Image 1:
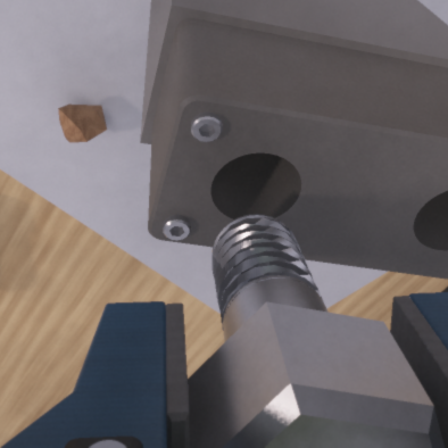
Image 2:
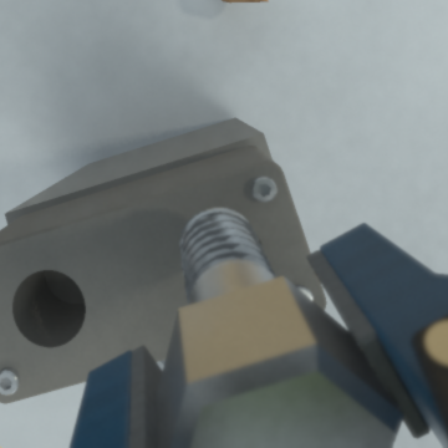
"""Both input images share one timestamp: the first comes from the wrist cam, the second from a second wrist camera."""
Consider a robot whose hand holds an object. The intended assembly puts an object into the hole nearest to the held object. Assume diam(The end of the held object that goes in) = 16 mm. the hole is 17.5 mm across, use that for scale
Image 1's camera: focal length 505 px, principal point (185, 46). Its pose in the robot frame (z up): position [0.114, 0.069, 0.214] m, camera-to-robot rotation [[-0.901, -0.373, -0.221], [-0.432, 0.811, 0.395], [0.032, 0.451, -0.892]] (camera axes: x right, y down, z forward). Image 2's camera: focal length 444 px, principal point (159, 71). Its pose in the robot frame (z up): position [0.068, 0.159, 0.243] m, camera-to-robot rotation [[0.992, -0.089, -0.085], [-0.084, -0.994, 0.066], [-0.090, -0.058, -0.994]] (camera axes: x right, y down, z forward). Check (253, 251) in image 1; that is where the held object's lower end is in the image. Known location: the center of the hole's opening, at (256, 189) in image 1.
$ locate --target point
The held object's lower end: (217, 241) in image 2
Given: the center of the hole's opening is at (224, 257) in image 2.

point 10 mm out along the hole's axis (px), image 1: (265, 229)
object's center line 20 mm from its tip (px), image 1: (278, 333)
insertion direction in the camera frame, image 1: [-0.03, -0.45, 0.89]
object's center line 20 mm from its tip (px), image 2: (238, 311)
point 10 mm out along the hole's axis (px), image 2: (227, 274)
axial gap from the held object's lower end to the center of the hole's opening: 9.1 mm
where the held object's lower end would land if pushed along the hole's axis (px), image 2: (215, 228)
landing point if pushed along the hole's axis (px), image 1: (246, 214)
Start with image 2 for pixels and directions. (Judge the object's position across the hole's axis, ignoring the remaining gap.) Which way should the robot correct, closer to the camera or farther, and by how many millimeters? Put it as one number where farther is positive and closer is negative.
+6.5 mm
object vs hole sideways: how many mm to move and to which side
1.2 mm, right
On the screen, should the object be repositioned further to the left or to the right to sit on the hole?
It should be repositioned further to the right.
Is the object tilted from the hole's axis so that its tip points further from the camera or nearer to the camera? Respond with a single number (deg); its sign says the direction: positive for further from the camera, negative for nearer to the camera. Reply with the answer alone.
-15.1
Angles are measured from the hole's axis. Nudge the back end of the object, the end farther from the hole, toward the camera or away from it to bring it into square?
Toward the camera
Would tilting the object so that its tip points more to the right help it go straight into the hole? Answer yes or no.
yes
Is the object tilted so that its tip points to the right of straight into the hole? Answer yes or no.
no
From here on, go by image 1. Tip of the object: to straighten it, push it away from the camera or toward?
Toward
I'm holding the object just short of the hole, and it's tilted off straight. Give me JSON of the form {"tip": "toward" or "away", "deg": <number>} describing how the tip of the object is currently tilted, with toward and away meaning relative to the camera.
{"tip": "away", "deg": 15.6}
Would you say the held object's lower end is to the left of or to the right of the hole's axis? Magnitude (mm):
2.8 mm left
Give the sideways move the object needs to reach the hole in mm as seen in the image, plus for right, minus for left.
+2.8 mm
